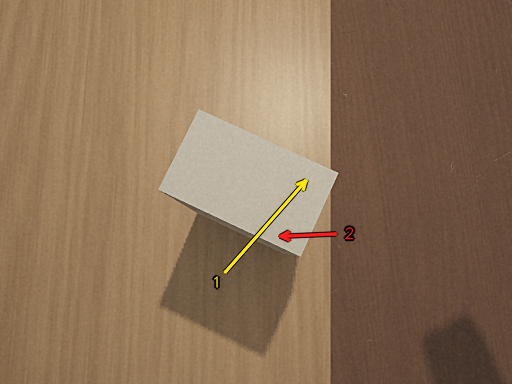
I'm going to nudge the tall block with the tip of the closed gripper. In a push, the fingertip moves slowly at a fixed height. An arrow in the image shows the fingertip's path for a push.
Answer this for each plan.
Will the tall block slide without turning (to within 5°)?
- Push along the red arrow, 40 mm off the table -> No
